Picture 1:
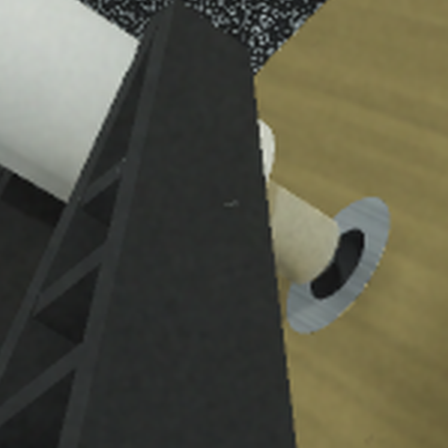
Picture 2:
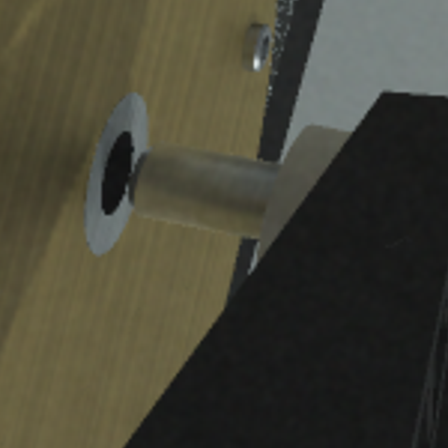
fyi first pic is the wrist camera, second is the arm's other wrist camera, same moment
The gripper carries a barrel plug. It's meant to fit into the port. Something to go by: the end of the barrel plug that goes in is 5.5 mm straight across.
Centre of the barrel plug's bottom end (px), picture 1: [321, 255]
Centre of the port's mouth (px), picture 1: [338, 263]
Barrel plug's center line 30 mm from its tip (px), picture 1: [18, 67]
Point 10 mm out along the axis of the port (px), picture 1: [243, 200]
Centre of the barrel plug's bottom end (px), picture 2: [140, 176]
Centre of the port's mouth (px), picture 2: [116, 172]
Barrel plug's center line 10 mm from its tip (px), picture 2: [276, 203]
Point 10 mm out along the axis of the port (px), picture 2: [257, 188]
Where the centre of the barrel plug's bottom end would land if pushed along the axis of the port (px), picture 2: [115, 173]
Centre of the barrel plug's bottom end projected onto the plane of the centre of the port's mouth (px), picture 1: [337, 266]
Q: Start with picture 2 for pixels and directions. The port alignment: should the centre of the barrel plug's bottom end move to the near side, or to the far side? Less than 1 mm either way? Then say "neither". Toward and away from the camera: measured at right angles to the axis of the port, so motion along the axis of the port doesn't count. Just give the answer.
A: neither
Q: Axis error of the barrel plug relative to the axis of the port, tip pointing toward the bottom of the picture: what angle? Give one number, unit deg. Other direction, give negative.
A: -5
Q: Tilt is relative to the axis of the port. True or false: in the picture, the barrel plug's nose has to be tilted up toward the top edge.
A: False
